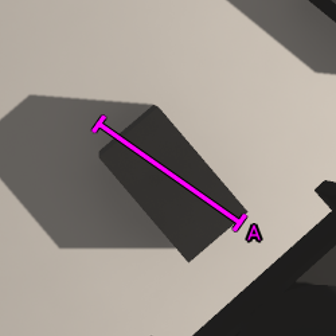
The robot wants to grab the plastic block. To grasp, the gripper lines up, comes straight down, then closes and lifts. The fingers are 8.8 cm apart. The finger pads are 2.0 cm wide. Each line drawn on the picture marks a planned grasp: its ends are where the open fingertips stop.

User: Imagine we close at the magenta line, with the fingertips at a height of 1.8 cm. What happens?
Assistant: It's held firmly, and lifts cleanly.
